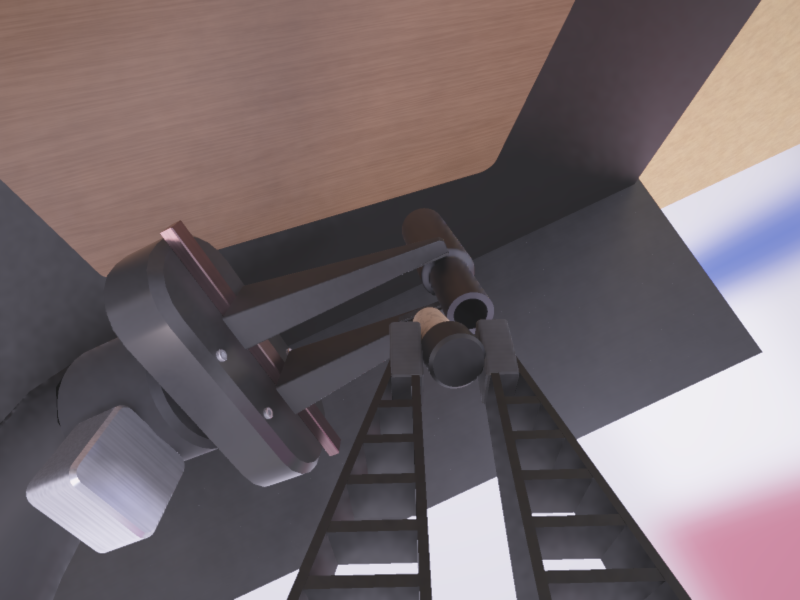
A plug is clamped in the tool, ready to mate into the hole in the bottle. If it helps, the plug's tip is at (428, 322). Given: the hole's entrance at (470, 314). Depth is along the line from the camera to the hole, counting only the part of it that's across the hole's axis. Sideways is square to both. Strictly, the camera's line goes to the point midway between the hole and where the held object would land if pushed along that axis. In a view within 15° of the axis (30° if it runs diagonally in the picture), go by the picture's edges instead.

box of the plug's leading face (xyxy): [412, 307, 444, 337]
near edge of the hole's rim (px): (464, 300)
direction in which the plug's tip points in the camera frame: [-0.20, -0.30, 0.93]
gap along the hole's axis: 3 mm
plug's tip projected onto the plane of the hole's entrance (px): (427, 318)
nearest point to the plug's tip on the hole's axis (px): (472, 318)
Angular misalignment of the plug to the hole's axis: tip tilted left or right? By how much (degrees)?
left, 7 deg
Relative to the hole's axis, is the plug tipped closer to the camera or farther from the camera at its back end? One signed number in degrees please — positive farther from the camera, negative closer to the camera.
-6
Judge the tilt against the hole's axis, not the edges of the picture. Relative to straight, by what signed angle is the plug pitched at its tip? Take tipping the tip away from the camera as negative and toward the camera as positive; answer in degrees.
-6°
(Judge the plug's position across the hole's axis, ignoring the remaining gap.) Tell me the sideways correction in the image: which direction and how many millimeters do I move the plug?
Right, 15 mm
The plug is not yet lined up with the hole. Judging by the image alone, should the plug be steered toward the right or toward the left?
Toward the right
